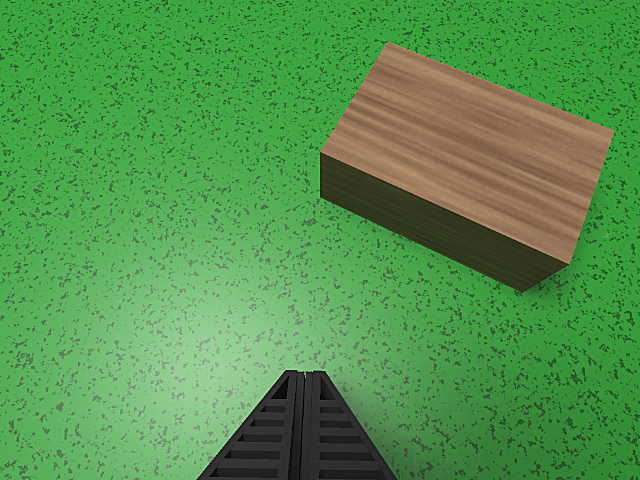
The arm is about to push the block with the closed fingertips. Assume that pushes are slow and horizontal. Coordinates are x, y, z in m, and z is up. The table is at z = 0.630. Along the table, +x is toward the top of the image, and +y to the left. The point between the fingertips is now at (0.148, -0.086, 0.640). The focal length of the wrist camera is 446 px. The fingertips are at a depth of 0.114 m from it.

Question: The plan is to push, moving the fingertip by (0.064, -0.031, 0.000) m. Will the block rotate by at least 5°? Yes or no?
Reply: Yes

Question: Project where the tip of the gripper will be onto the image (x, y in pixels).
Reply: (409, 169)

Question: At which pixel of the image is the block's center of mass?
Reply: (454, 166)
